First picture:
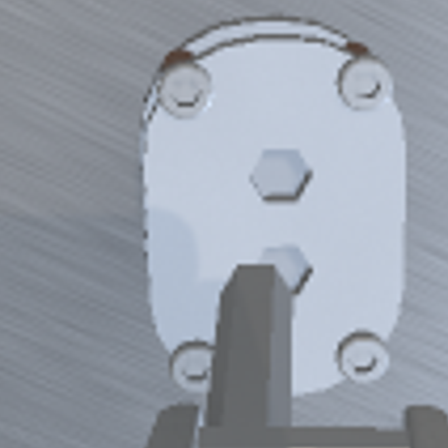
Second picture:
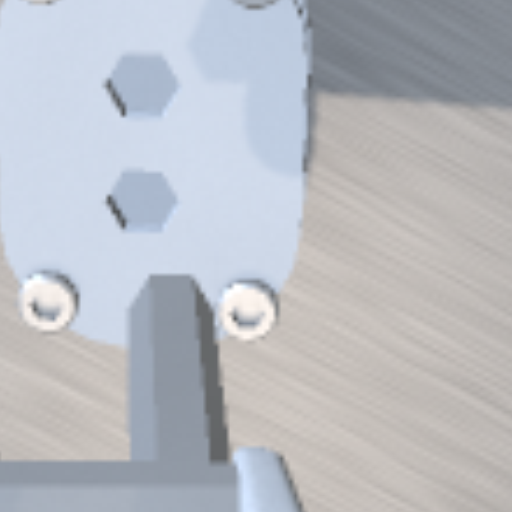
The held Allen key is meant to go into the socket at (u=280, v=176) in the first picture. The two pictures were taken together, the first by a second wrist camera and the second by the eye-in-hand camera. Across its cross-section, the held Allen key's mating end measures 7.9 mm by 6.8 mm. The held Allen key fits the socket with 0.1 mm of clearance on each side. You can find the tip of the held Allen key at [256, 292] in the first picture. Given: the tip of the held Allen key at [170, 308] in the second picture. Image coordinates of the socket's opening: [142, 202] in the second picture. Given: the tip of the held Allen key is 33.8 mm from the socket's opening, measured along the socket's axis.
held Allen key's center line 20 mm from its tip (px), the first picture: [251, 372]
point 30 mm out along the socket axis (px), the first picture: [309, 264]
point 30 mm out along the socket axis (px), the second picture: [109, 304]
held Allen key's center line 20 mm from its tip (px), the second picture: [176, 399]
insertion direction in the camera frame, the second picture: [0.13, -0.41, 0.90]
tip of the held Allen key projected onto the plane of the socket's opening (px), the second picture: [199, 191]
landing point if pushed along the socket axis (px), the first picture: [232, 189]
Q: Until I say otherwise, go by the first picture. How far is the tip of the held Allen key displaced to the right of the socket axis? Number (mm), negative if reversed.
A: -6.4
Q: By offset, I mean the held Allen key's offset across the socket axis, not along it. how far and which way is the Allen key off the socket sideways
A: 6.4 mm left
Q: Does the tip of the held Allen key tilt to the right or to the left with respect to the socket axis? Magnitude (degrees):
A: 7° right
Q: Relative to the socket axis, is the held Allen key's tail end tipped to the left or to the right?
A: left
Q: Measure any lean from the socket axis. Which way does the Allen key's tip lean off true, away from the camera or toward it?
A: Away
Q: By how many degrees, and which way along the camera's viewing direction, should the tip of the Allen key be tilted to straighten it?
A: 2° toward the camera
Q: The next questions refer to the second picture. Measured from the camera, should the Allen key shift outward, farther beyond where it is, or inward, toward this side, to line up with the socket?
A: Outward
